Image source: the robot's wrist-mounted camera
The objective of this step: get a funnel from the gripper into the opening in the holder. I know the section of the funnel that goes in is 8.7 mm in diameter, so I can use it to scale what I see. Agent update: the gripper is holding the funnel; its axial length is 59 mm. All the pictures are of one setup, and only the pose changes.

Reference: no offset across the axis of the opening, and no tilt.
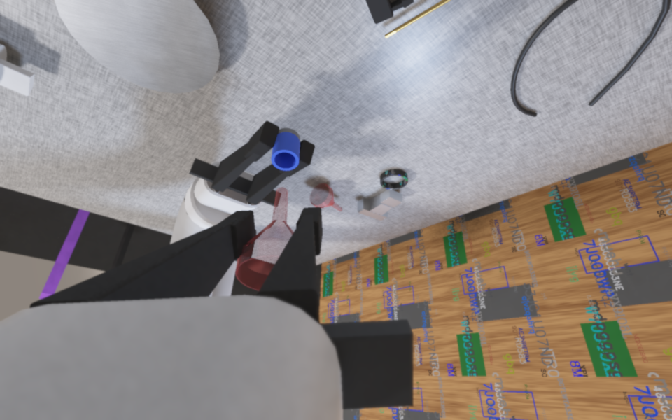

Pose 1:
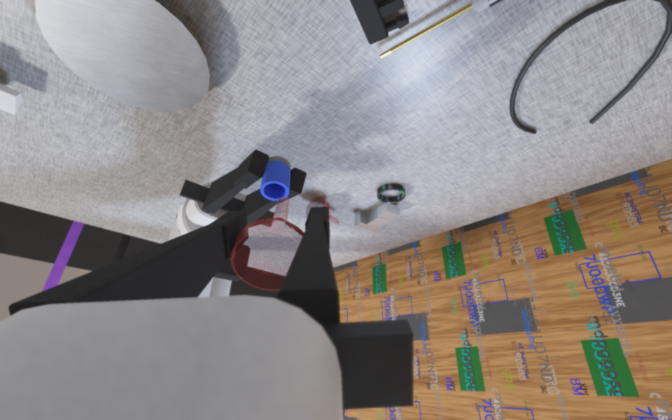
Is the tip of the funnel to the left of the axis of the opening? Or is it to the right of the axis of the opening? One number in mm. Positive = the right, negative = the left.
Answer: 6.4
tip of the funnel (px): (284,200)
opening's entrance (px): (274,191)
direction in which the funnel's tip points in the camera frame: [-0.03, -0.54, 0.84]

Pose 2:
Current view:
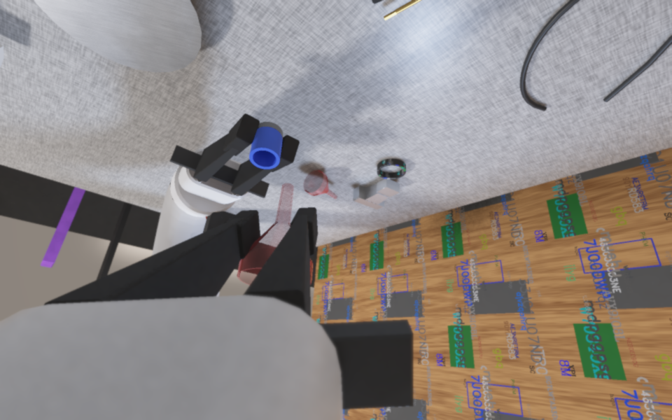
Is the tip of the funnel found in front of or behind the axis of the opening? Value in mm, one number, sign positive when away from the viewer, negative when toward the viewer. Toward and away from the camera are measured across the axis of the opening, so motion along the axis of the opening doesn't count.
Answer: 4.0
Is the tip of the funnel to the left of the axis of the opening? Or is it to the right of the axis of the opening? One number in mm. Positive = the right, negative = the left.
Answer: 16.3
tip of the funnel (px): (288,186)
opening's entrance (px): (264,158)
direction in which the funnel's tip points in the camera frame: [0.05, -0.87, 0.49]

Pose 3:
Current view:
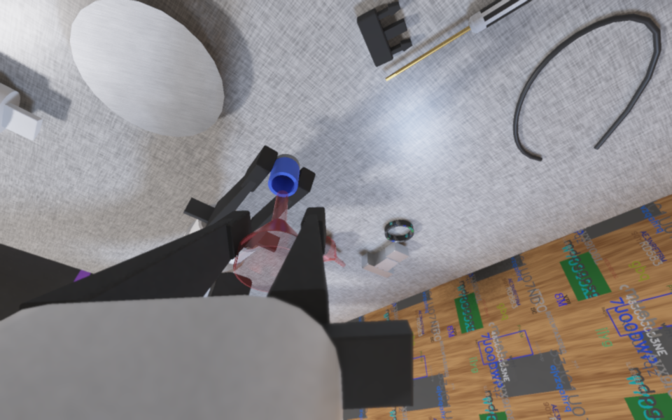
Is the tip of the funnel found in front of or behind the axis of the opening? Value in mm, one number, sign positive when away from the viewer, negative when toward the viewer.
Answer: 4.7
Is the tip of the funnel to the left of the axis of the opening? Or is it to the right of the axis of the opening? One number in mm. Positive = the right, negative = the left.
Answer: 0.9
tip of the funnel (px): (282,194)
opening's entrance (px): (282,184)
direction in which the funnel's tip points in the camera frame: [-0.04, -0.68, 0.73]

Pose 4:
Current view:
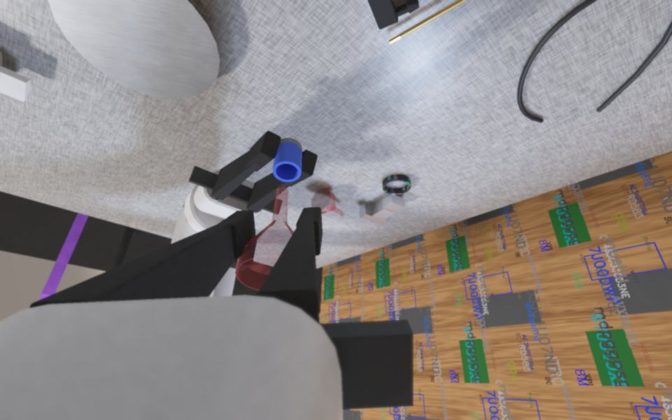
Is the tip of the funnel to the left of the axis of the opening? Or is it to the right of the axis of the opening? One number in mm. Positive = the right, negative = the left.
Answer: -1.6
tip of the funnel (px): (282,190)
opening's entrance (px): (286,172)
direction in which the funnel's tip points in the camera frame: [-0.03, -0.77, 0.64]

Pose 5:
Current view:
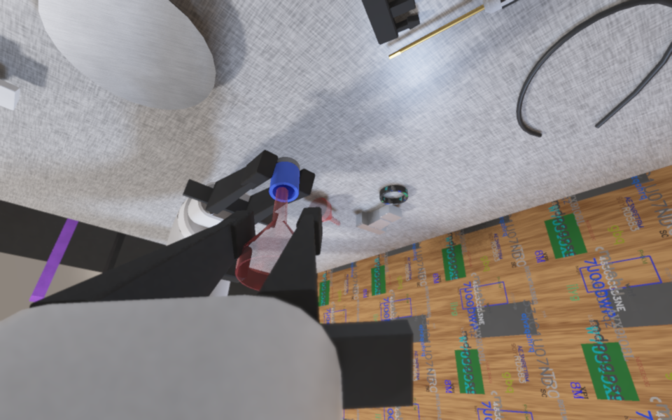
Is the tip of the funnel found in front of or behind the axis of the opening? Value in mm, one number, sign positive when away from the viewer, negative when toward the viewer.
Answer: -4.6
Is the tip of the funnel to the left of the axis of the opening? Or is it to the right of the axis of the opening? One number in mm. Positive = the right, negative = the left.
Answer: -1.1
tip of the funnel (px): (282,191)
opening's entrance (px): (283,192)
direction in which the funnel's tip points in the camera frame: [-0.04, -0.77, 0.64]

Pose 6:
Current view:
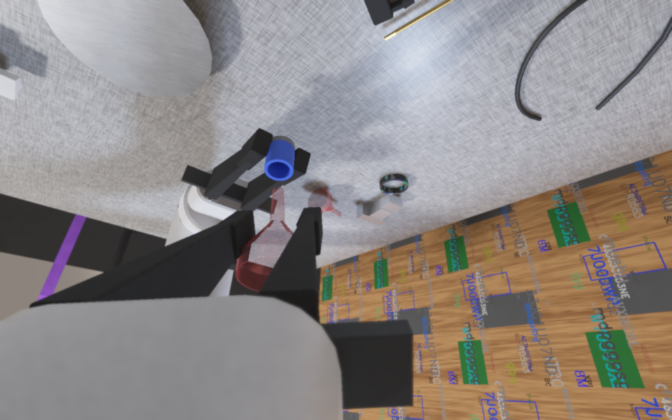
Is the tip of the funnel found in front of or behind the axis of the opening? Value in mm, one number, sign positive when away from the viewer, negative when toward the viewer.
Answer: 3.9
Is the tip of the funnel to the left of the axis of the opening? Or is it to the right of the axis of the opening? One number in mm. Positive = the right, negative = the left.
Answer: 1.2
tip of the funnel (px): (278,191)
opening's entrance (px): (278,170)
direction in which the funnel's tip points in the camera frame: [-0.08, -0.76, 0.64]

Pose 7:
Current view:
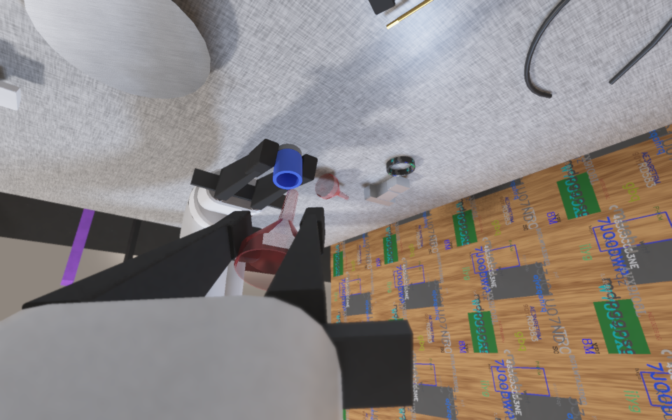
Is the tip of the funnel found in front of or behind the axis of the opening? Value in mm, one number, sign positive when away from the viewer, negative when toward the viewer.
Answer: -0.6
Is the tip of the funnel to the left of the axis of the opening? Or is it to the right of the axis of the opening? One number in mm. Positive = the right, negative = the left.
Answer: 3.5
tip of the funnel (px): (293,193)
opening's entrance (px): (287,180)
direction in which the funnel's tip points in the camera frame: [0.08, -0.71, 0.70]
